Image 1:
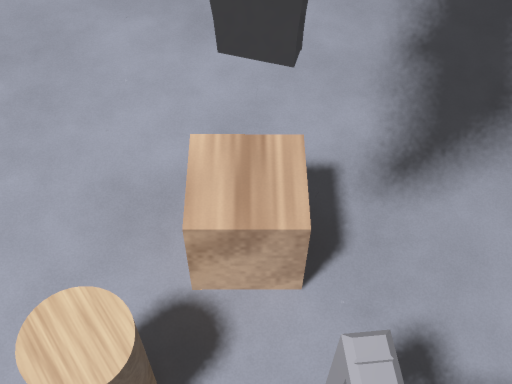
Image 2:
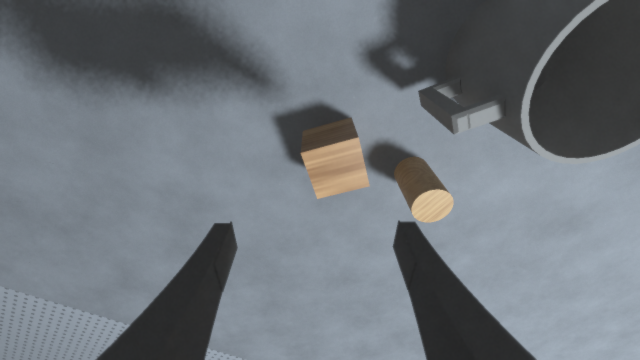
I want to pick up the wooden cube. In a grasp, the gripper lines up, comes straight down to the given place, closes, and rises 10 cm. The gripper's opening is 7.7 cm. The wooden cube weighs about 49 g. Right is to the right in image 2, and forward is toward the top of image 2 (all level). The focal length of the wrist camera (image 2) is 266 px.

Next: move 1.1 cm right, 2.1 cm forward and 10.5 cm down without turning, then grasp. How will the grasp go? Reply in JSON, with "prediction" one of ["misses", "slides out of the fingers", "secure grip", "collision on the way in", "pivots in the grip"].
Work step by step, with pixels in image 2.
Open fingertips: (279, 119) and (378, 119)
Their height above the table: 1.9 cm
Way in: clear.
The fingers overlap it by 2.5 cm from their tips.
They meet a corner or a slope.
That's too steep for friction to hold.
Answer: {"prediction": "slides out of the fingers"}
